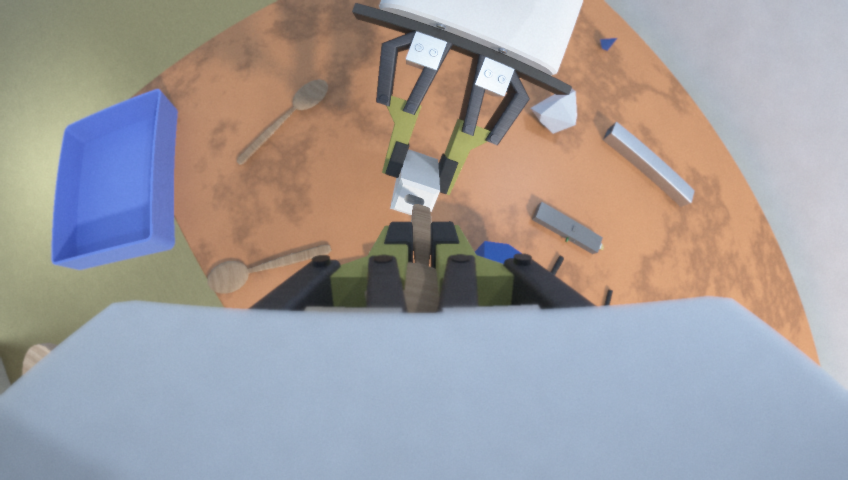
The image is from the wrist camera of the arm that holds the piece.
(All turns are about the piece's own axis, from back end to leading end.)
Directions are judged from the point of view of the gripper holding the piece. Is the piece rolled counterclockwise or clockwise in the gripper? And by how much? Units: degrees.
Clockwise, 15.9°
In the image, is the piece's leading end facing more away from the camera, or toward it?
Away
